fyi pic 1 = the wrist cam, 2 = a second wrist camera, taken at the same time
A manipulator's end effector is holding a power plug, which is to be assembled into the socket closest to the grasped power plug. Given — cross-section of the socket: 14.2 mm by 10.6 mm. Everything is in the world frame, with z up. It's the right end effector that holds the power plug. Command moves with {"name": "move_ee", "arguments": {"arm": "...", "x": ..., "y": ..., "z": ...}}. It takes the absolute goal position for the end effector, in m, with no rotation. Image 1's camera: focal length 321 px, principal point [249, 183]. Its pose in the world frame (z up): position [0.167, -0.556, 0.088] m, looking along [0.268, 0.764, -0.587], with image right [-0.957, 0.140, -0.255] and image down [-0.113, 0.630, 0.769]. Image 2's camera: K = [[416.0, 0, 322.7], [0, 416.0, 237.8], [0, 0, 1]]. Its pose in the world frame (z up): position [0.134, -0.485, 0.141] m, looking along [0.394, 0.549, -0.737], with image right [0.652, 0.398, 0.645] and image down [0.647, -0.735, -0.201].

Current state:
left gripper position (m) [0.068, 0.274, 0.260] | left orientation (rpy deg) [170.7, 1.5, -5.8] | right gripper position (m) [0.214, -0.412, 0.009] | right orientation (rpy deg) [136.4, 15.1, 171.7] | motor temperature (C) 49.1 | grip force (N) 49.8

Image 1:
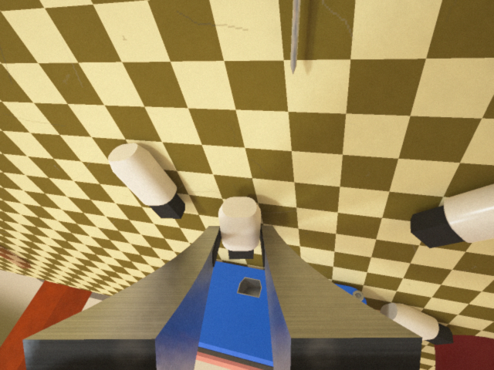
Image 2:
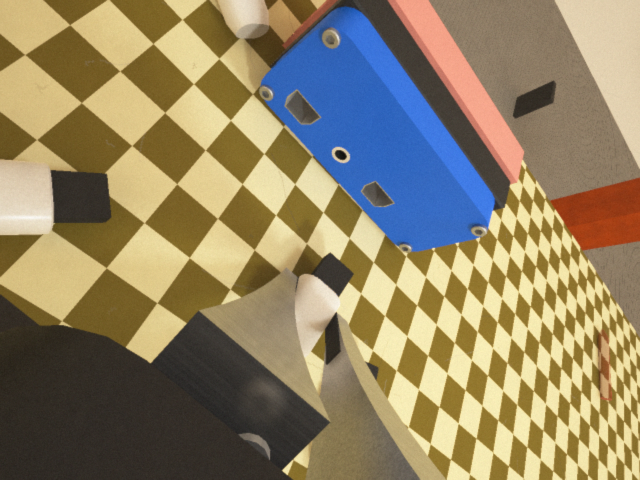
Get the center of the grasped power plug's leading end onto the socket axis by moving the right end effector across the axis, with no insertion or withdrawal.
{"name": "move_ee", "arguments": {"arm": "right", "x": 0.214, "y": -0.412, "z": 0.013}}

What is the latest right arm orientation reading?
[136.4, 15.1, 171.7]

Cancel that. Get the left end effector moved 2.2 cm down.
{"name": "move_ee", "arguments": {"arm": "left", "x": 0.068, "y": 0.274, "z": 0.238}}
